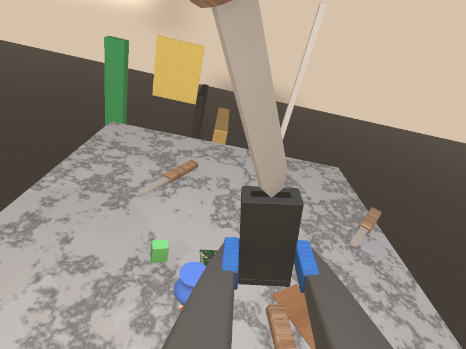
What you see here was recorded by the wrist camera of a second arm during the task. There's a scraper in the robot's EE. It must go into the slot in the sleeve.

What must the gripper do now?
Tilt the scraper's rear end 13° right and 13° away from the camera, pivoting on its tip. Twist it 41° clockwise, as seen from its rear end. Shift the scraper 2.0 mm left. Then push it straight in.
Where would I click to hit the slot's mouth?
(271, 194)
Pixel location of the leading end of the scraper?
(276, 192)
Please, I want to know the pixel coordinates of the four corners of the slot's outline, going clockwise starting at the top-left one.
(251, 190), (290, 192), (292, 198), (251, 196)
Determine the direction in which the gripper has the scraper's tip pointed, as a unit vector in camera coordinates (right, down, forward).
[0.25, 0.76, 0.61]
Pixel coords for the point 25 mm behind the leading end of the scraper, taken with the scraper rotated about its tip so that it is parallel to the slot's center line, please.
(283, 133)
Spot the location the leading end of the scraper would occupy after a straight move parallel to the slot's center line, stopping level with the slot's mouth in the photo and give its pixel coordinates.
(276, 195)
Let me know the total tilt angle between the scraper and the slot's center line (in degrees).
18
